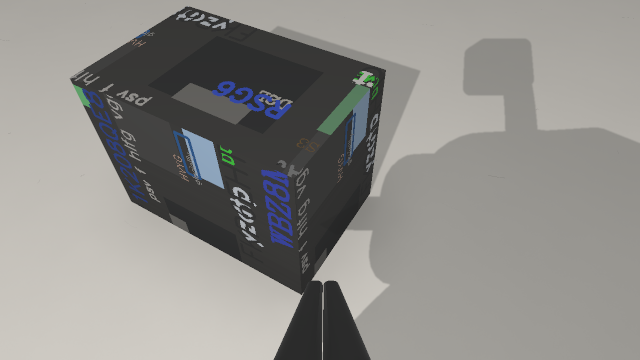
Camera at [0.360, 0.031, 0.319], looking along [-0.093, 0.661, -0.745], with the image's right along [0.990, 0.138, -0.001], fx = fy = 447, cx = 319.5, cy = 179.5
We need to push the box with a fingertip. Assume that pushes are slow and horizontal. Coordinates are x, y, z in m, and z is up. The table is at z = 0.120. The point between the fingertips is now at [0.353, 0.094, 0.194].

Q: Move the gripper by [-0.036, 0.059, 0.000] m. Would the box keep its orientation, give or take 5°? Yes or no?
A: No

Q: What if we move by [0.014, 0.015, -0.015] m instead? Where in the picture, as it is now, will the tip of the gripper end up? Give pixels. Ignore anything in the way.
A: [368, 286]

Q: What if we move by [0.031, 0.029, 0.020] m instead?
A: [436, 195]

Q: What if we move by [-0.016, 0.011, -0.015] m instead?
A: [281, 283]
